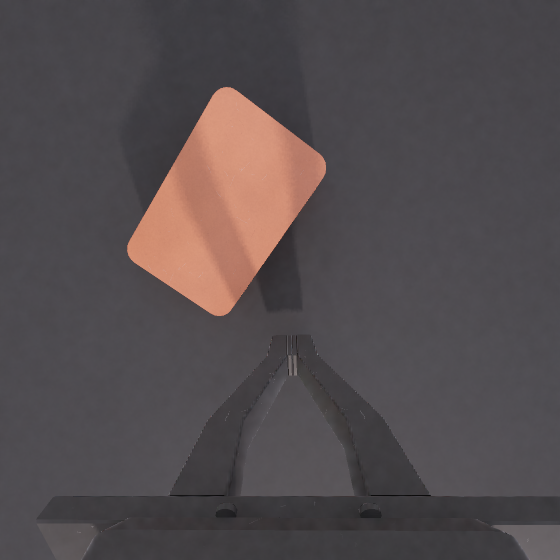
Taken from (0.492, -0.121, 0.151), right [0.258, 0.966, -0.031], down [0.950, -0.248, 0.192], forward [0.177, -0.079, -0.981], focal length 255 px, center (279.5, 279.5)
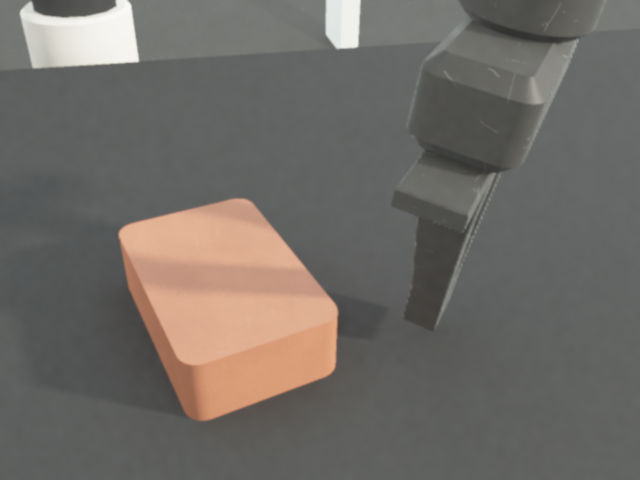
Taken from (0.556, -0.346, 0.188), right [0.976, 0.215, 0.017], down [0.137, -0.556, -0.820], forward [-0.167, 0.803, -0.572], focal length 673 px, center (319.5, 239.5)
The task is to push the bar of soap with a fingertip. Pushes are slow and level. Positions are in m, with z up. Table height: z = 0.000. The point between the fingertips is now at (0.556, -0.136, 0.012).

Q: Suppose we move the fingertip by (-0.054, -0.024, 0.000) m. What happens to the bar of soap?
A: It slides, and turns clockwise by about 20° (seen from above).

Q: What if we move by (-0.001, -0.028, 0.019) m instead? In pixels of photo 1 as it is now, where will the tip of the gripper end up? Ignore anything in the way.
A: (240, 370)

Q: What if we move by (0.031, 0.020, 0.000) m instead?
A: (337, 383)

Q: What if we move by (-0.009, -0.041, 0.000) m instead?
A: (221, 346)
